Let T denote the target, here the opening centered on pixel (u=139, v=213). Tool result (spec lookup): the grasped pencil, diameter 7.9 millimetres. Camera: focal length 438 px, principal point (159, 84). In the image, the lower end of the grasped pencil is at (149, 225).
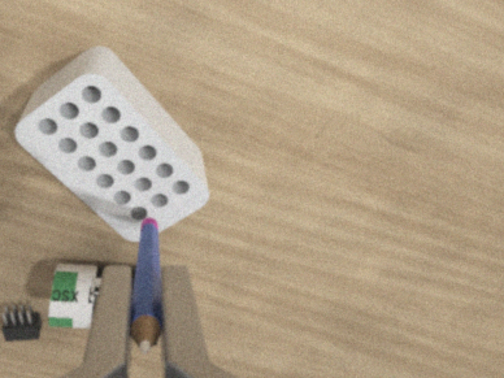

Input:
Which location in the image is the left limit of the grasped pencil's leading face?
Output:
(143, 225)
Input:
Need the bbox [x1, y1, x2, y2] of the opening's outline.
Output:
[130, 206, 147, 219]
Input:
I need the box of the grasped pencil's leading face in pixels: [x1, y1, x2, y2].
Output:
[143, 219, 155, 232]
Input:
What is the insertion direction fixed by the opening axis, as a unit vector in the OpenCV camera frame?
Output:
[-0.03, -0.44, 0.90]
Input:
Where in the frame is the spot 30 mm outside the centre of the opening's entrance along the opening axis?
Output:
(137, 263)
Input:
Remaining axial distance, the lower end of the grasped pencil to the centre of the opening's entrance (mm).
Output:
8 mm
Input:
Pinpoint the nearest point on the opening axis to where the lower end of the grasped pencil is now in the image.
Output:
(138, 226)
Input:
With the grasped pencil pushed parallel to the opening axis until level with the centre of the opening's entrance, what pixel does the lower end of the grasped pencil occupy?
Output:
(149, 212)
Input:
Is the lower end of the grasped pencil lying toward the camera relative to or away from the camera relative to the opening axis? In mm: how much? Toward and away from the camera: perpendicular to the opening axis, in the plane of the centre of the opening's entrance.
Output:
0 mm
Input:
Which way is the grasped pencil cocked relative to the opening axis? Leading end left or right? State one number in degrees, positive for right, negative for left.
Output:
1
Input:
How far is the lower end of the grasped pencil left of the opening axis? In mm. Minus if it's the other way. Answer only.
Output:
-5
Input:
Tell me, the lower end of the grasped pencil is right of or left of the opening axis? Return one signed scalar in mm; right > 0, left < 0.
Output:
5
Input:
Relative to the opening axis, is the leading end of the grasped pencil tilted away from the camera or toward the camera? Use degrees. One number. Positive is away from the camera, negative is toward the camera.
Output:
32
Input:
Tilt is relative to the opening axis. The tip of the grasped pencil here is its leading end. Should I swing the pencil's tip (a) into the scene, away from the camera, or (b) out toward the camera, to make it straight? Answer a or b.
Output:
b
